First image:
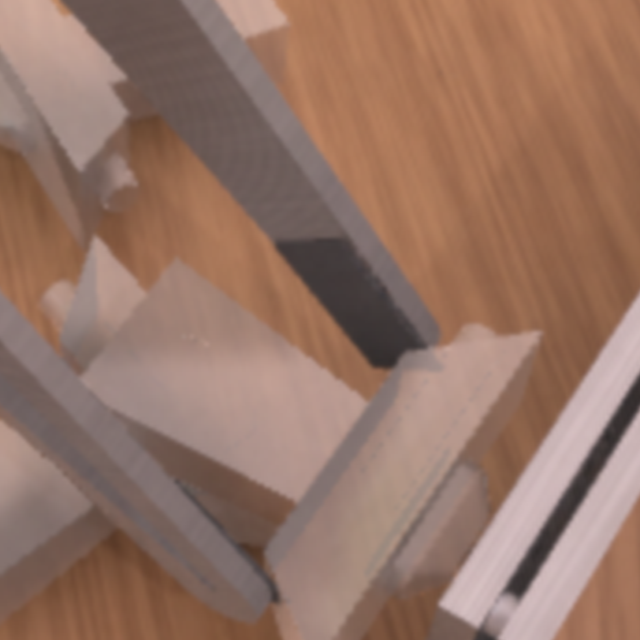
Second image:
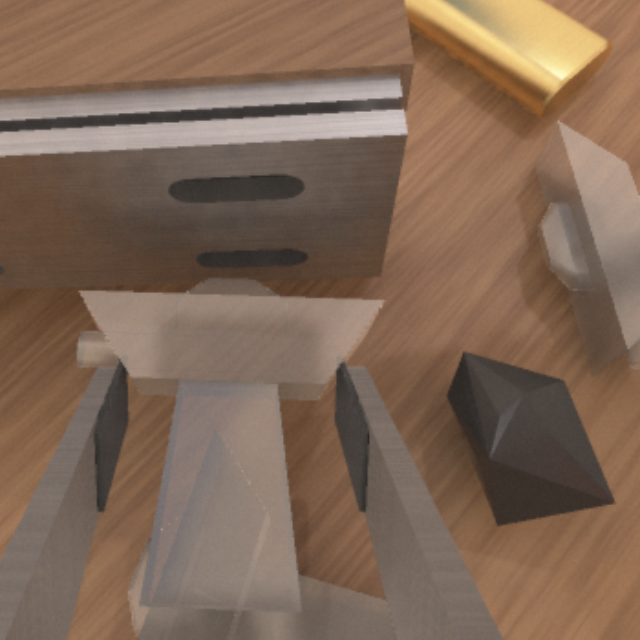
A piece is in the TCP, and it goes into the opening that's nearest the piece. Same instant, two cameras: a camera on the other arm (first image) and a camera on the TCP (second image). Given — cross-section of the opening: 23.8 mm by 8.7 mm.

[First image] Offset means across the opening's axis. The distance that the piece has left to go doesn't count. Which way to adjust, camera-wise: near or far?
Near.

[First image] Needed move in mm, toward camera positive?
2 mm

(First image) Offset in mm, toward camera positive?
-2 mm

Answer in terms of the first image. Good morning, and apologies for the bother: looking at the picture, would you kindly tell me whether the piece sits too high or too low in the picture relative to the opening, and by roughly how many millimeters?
Too high, by 3 mm
